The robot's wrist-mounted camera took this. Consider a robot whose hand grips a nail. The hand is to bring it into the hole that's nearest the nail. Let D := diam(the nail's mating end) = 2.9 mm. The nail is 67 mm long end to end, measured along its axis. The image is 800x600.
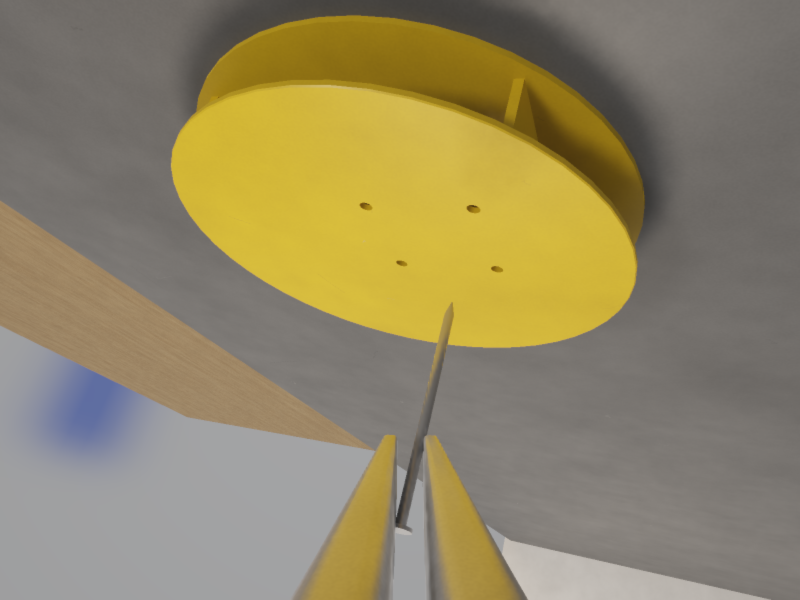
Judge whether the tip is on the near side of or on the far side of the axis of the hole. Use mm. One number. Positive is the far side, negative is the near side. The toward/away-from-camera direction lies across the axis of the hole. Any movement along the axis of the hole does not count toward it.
6.6
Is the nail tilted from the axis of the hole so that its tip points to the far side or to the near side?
Far side
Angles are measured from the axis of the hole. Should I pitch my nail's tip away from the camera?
No.
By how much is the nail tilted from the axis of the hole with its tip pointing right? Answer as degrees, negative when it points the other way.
-1
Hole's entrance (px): x=473, y=209
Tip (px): x=452, y=302
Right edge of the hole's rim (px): x=480, y=210
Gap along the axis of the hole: 29.2 mm
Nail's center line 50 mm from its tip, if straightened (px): x=411, y=468
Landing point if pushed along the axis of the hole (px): x=472, y=220
